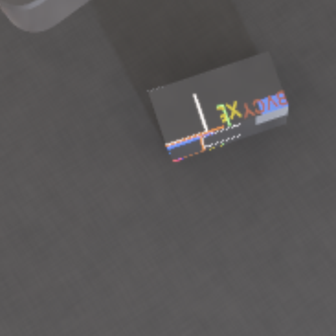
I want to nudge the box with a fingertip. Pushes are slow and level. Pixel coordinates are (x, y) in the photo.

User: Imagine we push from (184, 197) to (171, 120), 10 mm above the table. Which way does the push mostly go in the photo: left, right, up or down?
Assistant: up

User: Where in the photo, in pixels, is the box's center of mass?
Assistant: (219, 108)

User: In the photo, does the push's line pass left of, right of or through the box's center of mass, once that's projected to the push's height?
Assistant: Left of it

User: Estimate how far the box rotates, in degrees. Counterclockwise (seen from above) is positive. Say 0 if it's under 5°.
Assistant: -41
